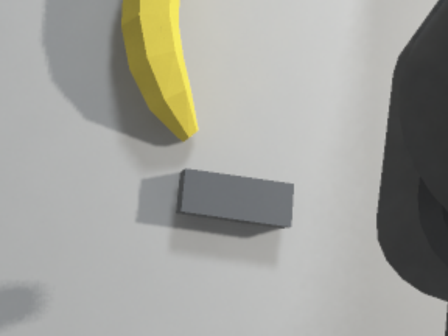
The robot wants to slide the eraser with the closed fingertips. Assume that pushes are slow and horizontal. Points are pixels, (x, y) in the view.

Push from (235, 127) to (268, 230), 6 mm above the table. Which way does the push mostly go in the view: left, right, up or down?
down

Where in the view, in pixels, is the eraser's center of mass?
(234, 198)

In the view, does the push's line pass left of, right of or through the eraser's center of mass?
Right of it

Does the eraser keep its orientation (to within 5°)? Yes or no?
No
